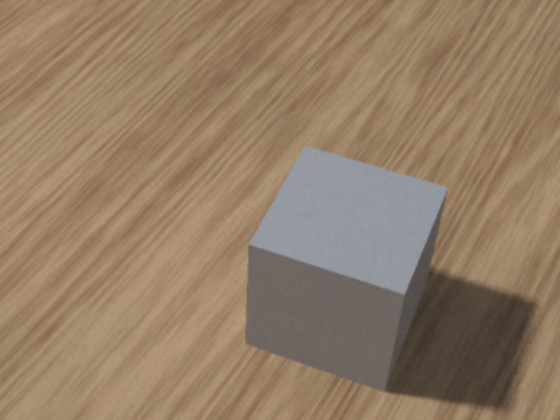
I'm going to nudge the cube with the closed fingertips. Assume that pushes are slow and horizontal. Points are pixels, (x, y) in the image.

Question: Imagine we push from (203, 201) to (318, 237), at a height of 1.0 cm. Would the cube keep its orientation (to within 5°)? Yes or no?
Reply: No
